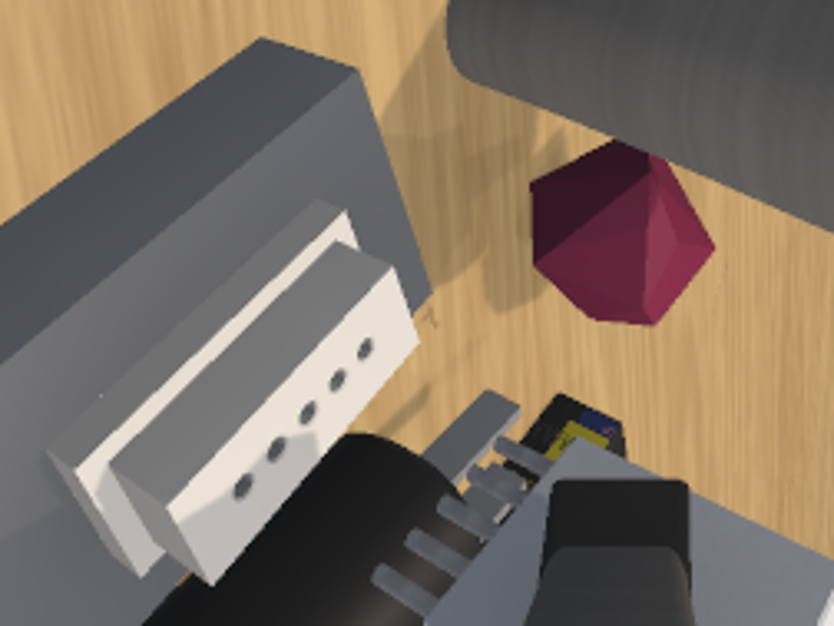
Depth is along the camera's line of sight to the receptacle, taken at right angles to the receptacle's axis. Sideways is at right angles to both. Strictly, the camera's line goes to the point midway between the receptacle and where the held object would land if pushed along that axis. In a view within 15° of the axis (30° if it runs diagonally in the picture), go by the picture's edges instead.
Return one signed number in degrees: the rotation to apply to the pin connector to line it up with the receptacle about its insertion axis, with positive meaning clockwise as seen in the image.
-12.7
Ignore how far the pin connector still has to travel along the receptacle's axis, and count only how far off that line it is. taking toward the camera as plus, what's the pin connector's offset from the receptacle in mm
-3.0 mm
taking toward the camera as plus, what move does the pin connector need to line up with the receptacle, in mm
+3.0 mm
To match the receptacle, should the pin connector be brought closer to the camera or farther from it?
Closer
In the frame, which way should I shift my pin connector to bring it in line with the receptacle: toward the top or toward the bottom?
top
